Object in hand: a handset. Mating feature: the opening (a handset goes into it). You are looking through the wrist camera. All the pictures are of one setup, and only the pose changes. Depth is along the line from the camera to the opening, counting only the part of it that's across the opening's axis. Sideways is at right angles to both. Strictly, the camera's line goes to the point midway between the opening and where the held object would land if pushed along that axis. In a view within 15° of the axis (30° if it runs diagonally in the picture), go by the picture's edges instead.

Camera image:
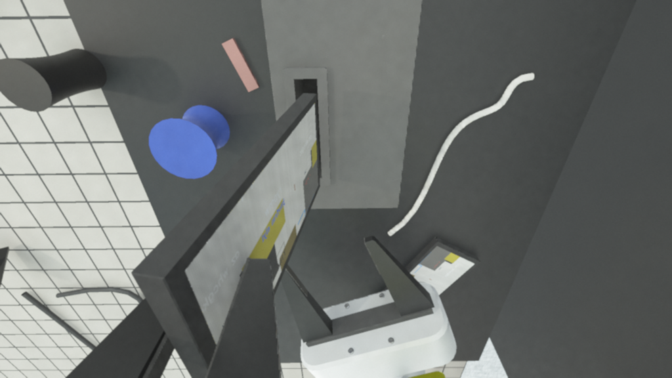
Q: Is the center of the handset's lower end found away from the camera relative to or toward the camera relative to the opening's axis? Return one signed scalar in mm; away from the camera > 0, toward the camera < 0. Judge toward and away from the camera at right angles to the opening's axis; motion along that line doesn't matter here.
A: 0.9
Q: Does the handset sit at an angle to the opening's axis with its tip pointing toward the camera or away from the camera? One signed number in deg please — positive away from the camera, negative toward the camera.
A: -4
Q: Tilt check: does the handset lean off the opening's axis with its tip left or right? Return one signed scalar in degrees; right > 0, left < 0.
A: 10
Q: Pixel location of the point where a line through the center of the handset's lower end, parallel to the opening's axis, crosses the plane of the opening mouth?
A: [313, 135]
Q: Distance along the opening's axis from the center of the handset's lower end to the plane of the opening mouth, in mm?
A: 12.3 mm

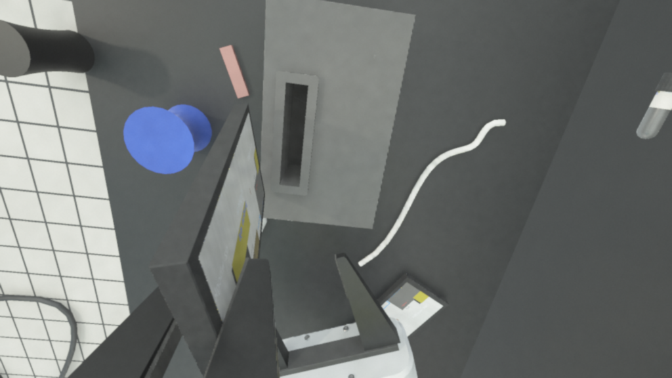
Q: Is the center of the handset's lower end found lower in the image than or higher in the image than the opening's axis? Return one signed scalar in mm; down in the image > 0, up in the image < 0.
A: 6.3
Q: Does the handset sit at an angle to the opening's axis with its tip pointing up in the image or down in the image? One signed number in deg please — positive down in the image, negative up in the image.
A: -7
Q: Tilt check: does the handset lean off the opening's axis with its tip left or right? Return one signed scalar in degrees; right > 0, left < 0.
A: -8
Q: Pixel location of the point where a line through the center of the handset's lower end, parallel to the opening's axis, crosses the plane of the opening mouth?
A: [255, 148]
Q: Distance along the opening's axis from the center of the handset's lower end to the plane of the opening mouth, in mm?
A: Unclear from nearly end-on: about 0 to 16 mm. A look from the side would settle it.

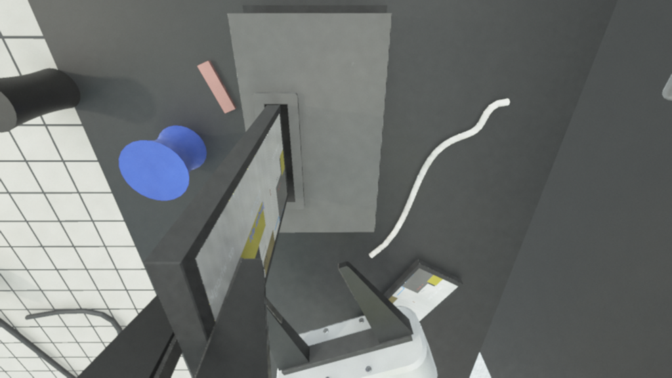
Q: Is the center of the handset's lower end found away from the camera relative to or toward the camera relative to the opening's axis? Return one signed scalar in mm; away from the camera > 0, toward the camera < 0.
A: -2.1
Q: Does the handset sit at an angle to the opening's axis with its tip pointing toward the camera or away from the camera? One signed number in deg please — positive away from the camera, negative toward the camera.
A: 0
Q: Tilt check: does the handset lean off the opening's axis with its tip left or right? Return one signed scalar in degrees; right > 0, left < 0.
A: 0
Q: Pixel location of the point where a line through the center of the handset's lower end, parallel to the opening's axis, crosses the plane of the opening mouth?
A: [279, 153]
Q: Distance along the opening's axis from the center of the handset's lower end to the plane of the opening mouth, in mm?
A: 0.9 mm

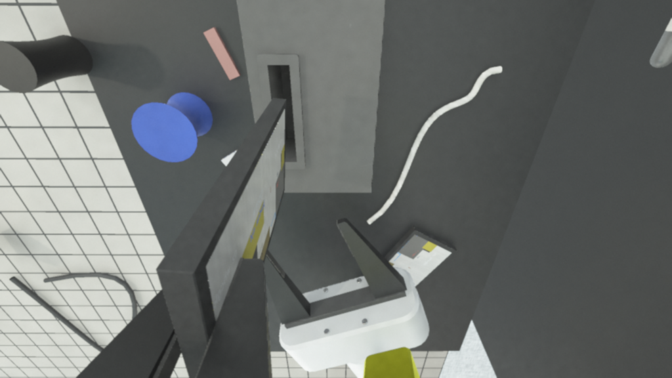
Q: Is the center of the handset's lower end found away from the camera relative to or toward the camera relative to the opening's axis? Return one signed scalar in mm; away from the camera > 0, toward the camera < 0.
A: 8.4
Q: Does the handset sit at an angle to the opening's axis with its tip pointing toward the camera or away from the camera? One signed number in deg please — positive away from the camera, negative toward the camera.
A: 0
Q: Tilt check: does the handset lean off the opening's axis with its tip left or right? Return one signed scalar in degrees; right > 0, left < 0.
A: 0
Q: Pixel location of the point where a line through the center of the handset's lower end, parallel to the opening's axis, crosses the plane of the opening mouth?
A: [285, 132]
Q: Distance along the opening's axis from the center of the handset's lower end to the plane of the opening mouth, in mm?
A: 25.0 mm

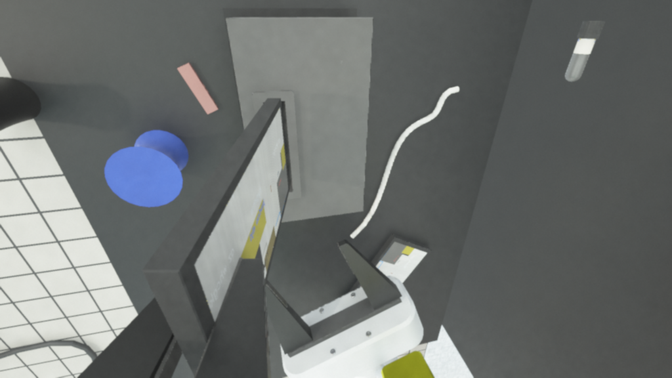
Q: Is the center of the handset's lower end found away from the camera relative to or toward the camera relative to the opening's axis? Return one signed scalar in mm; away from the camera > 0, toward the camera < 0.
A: -8.9
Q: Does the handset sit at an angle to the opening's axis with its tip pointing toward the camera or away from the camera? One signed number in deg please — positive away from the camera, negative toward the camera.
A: -1
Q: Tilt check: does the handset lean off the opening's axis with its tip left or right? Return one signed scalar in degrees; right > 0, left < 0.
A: 13
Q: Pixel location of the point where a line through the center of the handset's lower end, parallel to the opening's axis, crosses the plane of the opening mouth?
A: [278, 138]
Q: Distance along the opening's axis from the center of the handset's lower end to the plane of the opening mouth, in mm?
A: 15.9 mm

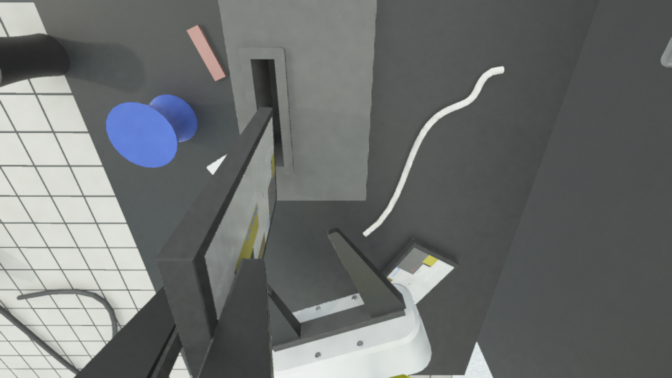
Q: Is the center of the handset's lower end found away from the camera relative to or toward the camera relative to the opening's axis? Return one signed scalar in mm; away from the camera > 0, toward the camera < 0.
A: 16.9
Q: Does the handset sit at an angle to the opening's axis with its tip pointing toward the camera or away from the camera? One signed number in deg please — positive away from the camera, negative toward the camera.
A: 2
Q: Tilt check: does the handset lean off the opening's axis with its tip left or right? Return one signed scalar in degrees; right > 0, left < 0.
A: -3
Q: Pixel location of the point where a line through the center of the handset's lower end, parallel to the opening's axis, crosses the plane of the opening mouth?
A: [272, 150]
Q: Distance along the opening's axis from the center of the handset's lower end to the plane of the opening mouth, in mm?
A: 9.5 mm

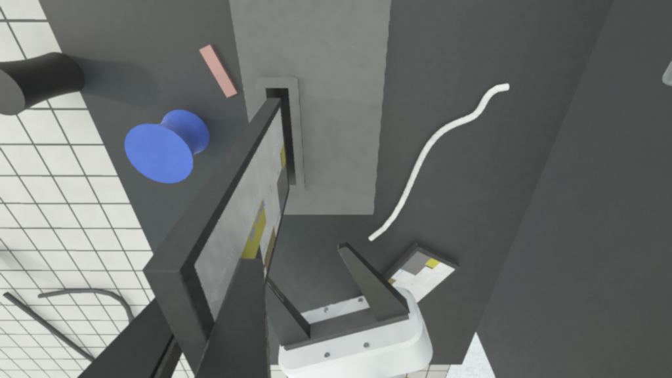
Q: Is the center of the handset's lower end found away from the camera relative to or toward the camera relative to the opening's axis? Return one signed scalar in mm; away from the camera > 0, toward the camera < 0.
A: 0.0
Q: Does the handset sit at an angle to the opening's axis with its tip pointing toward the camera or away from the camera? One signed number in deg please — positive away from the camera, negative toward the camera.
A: 0
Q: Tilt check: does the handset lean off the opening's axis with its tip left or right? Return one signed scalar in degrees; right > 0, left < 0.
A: 0
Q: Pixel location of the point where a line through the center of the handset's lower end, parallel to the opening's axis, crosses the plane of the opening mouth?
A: [282, 140]
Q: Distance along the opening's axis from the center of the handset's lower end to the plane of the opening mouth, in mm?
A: 9.9 mm

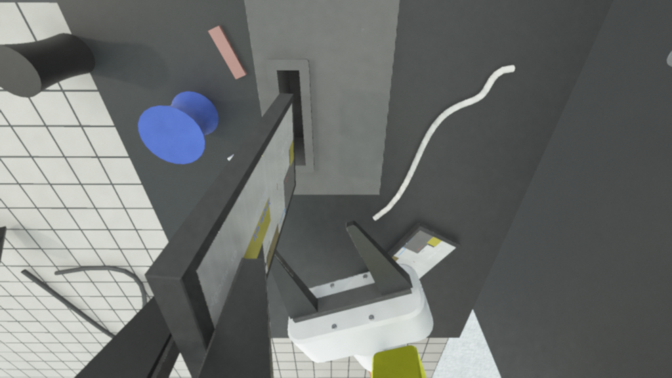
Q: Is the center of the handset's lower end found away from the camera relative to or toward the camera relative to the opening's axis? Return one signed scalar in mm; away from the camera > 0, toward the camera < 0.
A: 3.6
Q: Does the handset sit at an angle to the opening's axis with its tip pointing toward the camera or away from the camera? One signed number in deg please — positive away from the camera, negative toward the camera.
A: 1
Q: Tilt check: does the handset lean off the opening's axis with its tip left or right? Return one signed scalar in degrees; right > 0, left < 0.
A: 4
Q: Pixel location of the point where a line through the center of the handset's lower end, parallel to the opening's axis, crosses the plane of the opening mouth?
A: [293, 128]
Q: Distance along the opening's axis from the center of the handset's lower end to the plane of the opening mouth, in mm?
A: 21.3 mm
